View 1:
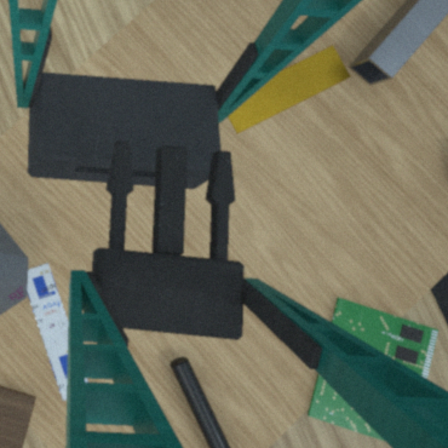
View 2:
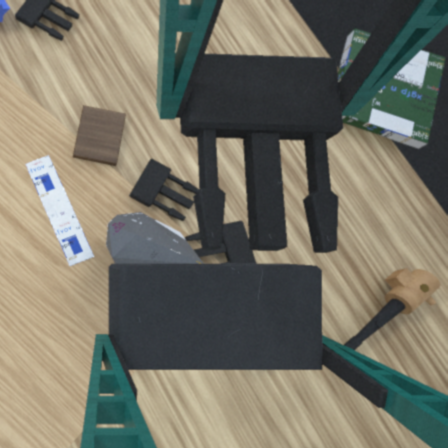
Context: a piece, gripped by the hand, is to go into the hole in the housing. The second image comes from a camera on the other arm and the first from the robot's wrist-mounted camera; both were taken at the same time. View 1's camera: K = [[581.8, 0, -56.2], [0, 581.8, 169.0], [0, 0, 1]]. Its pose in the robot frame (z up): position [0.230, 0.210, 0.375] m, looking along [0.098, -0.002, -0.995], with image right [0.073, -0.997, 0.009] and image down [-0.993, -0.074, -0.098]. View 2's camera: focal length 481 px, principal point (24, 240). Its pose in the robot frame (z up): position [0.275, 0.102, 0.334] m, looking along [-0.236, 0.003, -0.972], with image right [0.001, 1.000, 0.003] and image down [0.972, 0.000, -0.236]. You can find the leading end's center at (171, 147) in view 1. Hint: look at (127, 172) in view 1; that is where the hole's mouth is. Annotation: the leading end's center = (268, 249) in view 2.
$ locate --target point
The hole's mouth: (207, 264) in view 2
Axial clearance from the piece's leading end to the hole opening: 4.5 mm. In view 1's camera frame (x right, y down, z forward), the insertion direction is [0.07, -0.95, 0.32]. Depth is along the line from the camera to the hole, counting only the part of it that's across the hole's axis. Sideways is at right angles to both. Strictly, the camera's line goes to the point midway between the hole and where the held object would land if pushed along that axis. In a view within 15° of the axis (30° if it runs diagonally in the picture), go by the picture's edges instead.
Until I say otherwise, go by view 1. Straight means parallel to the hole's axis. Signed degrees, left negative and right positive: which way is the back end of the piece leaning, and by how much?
-5°
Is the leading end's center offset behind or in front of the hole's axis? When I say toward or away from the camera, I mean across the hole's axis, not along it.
In front
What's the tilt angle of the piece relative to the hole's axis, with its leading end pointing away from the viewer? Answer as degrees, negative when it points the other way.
-9
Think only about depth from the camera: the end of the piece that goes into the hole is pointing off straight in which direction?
Toward the camera
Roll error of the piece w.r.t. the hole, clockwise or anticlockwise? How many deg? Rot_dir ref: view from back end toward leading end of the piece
1° anticlockwise
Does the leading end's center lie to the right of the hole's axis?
Yes
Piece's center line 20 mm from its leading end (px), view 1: (168, 229)
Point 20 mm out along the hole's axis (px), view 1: (129, 237)
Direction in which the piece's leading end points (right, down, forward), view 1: [0.10, -0.98, 0.15]
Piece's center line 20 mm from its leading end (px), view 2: (262, 160)
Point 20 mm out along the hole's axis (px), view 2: (207, 194)
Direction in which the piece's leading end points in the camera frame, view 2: [-0.03, 0.98, -0.18]
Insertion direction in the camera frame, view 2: [0.00, 1.00, -0.01]
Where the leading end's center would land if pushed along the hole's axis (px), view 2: (268, 270)
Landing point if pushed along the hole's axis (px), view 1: (170, 130)
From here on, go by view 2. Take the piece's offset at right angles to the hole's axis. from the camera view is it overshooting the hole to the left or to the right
to the right
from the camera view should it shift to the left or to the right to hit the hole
to the left
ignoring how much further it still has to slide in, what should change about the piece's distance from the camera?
make it farther
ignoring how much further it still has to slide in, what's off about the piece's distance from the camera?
it's too close
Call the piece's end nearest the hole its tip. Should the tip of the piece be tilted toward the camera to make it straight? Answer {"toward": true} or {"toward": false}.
{"toward": false}
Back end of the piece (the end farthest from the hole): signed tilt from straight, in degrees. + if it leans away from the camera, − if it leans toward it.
10°
